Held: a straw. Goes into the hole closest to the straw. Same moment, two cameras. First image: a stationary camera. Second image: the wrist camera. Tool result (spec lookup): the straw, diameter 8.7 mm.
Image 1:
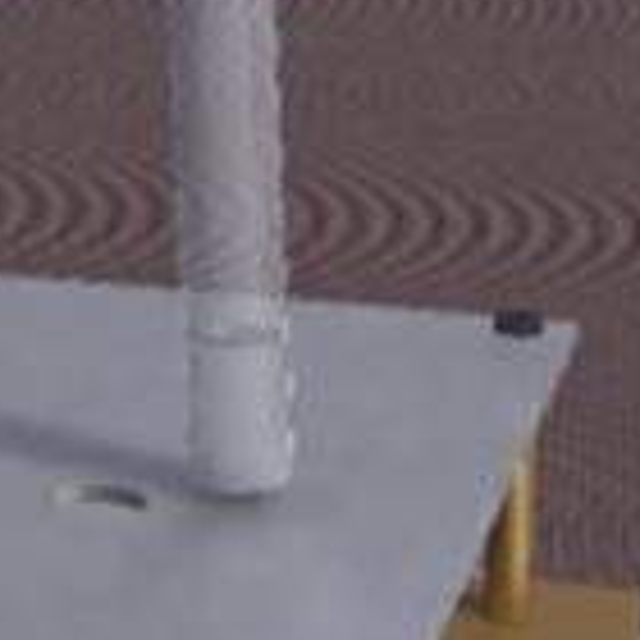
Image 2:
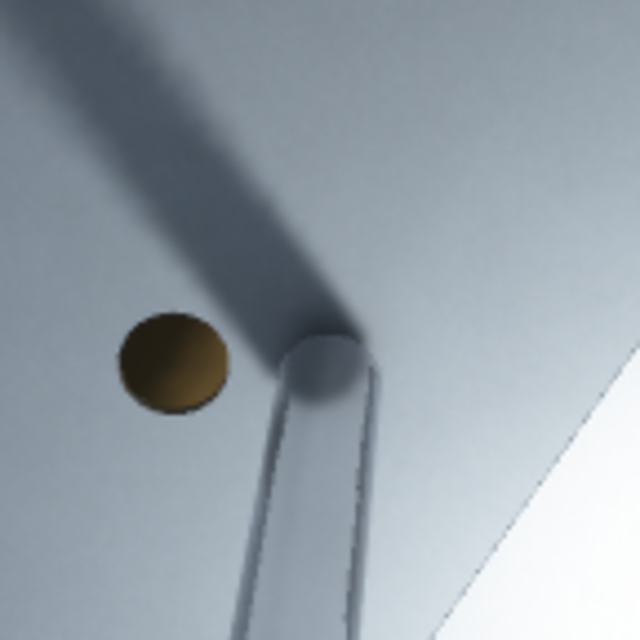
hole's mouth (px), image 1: (92, 501)
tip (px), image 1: (241, 474)
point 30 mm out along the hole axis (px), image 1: (102, 149)
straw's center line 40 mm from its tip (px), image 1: (222, 15)
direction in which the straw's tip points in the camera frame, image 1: [0.04, 0.98, 0.19]
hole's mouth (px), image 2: (173, 364)
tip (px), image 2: (329, 382)
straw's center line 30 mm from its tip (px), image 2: (305, 564)
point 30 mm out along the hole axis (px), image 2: (164, 521)
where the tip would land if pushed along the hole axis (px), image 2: (328, 373)
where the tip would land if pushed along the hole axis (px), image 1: (241, 494)

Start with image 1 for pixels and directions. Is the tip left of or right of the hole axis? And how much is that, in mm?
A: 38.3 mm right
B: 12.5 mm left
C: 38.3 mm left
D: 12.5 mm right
D

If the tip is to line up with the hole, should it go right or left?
left

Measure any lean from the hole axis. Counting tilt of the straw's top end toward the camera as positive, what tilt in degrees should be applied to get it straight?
-5°

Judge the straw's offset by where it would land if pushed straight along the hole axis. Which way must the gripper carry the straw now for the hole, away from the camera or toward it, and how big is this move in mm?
Toward the camera, 3.1 mm.

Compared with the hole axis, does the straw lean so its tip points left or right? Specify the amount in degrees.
right, 4 deg

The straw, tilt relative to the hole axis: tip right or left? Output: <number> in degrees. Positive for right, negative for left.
4

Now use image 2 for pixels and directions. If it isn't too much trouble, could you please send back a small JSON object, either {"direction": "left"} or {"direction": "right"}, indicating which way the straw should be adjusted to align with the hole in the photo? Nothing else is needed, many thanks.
{"direction": "left"}

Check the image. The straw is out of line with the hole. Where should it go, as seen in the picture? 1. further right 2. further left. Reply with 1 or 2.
2
